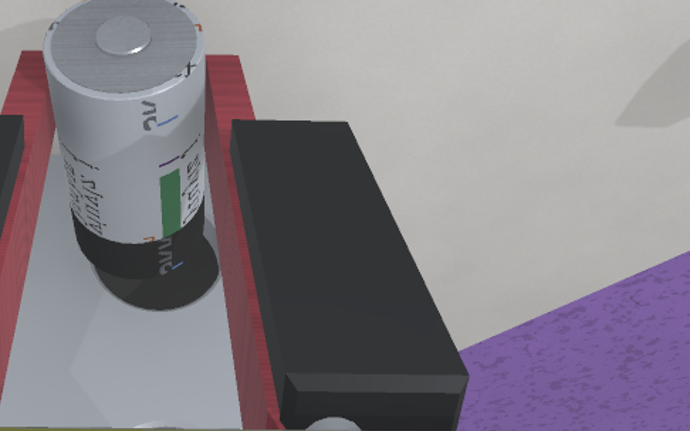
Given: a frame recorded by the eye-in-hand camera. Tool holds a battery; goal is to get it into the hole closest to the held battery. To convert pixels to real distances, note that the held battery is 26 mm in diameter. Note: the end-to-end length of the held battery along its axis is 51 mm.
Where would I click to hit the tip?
(139, 223)

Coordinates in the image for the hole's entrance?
(157, 247)

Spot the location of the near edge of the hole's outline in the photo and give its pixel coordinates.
(153, 308)

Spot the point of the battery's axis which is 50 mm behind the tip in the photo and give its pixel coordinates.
(123, 39)

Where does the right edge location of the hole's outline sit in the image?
(222, 253)

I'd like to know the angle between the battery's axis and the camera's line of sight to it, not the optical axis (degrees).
35 degrees

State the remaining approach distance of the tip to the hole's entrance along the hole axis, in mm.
10 mm

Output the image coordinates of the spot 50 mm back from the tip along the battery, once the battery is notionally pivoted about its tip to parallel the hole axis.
(152, 43)

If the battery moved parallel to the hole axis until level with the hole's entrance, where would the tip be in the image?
(137, 250)

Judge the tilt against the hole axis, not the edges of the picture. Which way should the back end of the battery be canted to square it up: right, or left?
It should be canted right.

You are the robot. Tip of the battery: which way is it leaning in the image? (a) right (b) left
a

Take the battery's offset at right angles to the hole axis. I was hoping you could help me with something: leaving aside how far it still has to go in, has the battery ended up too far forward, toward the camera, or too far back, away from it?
forward
